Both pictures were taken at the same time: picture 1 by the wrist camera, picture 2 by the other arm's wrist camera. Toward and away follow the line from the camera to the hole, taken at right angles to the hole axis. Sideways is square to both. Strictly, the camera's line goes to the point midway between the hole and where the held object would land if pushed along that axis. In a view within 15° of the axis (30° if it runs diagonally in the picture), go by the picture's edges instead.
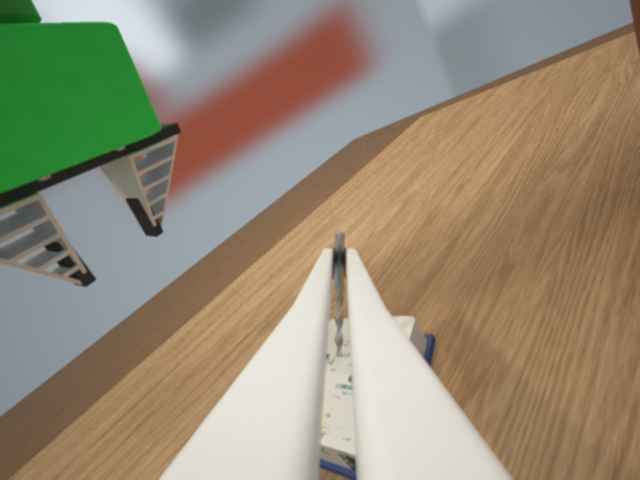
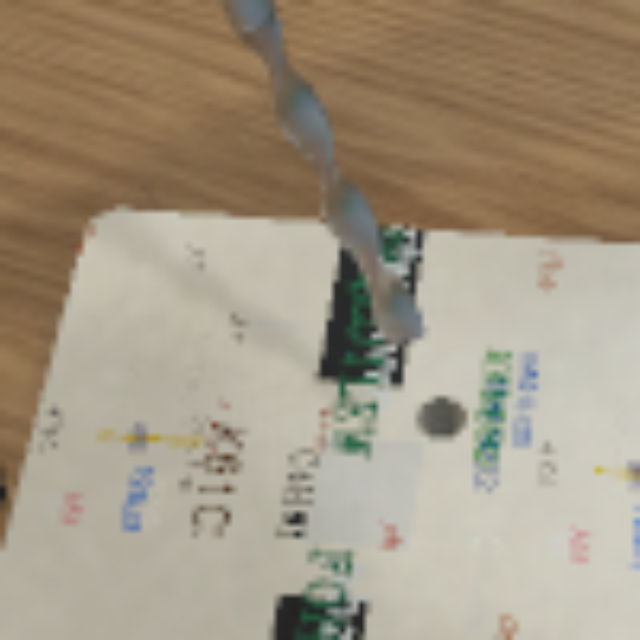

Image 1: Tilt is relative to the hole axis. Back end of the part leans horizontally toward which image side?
Right
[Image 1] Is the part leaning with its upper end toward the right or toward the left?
Its upper end is leaning toward the right.
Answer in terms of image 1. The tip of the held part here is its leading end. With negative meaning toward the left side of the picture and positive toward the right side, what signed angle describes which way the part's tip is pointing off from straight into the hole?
-31°
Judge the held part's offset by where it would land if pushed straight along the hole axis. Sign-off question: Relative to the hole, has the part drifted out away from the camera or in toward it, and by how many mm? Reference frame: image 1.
Out away from the camera, 2.7 mm
